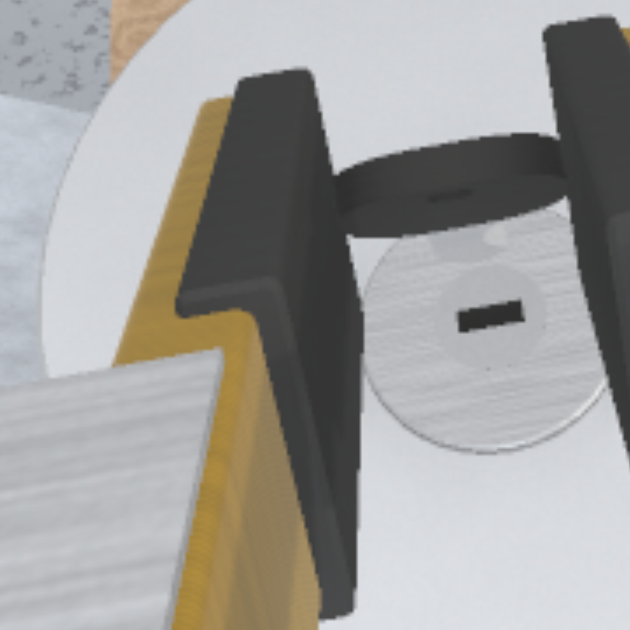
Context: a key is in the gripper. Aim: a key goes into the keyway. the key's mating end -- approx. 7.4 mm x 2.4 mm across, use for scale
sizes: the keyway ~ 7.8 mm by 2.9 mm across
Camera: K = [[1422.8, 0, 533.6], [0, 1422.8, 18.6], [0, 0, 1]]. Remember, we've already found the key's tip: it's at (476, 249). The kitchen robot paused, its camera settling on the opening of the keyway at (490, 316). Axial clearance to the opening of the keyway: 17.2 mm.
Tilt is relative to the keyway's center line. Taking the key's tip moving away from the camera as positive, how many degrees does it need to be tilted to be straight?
-19°

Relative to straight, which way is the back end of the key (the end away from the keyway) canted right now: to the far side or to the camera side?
Camera side

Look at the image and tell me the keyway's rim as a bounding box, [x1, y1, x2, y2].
[456, 299, 525, 333]

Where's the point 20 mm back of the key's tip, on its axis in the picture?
(463, 218)

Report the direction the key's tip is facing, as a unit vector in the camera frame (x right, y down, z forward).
[0.02, 0.30, 0.95]

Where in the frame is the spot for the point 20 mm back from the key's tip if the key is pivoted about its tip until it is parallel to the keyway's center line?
(455, 153)

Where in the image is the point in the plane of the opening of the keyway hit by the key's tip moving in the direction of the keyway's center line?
(490, 317)

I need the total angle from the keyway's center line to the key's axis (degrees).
19
